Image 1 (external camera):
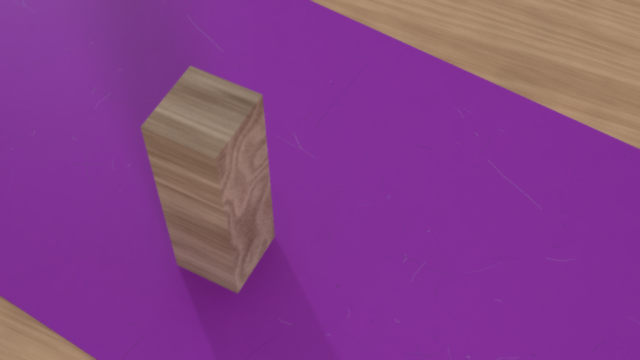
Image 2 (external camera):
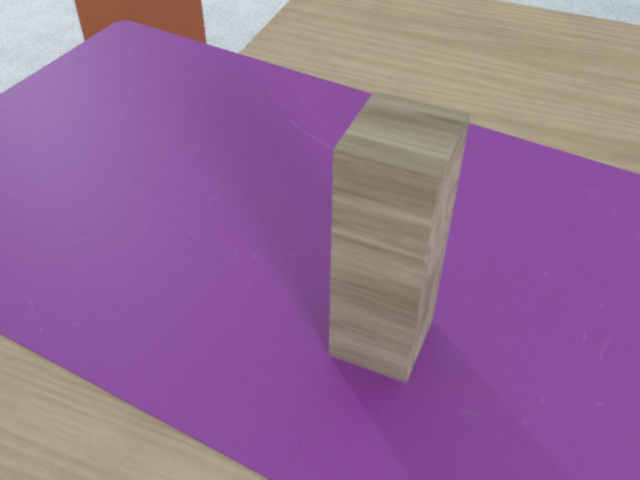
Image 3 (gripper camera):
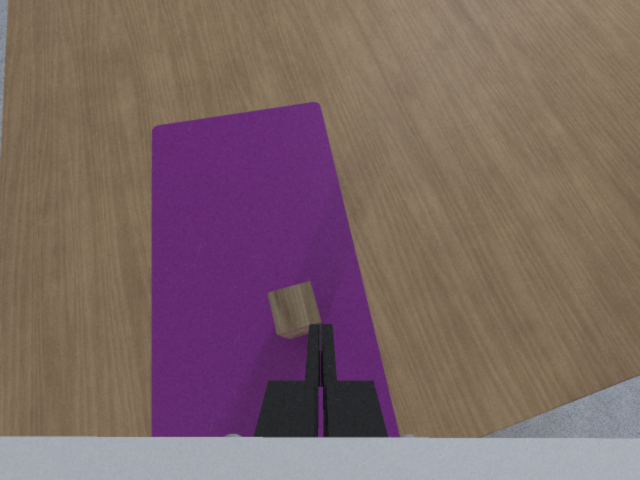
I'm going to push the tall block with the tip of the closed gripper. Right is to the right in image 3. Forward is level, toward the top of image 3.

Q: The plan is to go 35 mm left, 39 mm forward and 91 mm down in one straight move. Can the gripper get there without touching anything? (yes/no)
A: no
